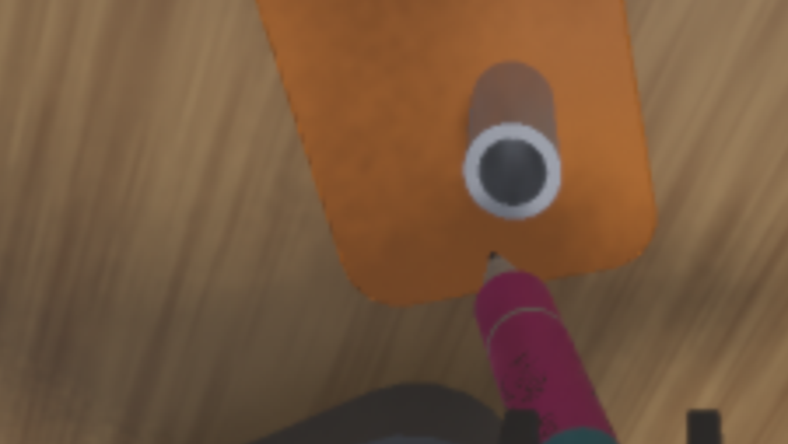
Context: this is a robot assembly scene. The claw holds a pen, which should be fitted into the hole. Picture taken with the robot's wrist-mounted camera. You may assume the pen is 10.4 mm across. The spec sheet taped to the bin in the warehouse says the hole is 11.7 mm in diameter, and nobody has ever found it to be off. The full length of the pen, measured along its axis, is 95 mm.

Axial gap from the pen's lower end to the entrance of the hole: 35.9 mm
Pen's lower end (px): [493, 255]
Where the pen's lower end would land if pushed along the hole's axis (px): [496, 173]

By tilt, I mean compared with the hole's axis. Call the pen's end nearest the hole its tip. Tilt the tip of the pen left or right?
Right

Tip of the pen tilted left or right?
Left
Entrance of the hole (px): [512, 172]
